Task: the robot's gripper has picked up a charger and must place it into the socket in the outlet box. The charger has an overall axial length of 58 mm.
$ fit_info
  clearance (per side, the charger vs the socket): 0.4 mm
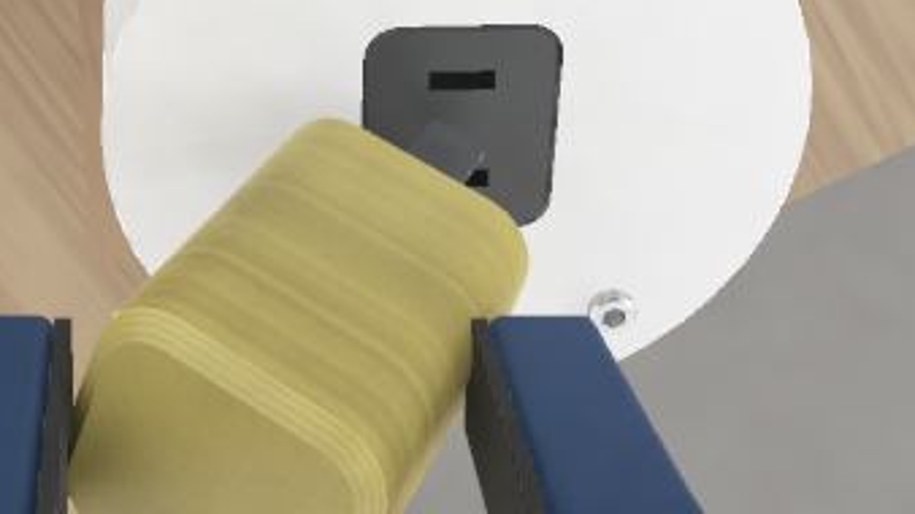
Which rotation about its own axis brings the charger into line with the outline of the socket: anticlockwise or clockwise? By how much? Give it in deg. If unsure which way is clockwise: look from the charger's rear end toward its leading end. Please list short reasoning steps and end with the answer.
Across its leading end, its midline runs from (413, 168) to (465, 198)
Matched to the socket, that would run from (412, 176) to (467, 190)
So it's rolled about 17° clockwise
Final answer: Anticlockwise, 17 degrees
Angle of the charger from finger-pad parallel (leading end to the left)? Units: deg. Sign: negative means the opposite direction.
-28
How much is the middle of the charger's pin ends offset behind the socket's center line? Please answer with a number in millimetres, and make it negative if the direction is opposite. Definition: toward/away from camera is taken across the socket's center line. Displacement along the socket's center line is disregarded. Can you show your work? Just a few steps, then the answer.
Leading end at (439, 183), socket at (459, 130)
Gap along the axis ≈ 2.1 mm
Pushed straight in, it lands at (436, 171)
Its miss has a component of 34.6 px away from the viewer
Scale that way ≈ 7.52 px/mm
Offset = 34.6 / 7.52 = 4.6 mm
Final answer: 4.6
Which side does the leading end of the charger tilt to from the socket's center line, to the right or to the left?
Right
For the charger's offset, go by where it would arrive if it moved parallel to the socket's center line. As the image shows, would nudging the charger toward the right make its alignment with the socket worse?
No
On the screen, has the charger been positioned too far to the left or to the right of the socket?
It has been positioned too far to the left.
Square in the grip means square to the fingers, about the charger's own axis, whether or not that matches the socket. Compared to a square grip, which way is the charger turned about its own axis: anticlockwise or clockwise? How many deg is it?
Clockwise, 18 degrees
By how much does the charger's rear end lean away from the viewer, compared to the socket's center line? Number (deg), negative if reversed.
-17
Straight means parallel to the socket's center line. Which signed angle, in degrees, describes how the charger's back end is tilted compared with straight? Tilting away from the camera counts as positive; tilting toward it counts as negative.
-17°
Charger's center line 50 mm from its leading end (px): (243, 441)
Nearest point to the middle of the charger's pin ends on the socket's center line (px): (462, 141)
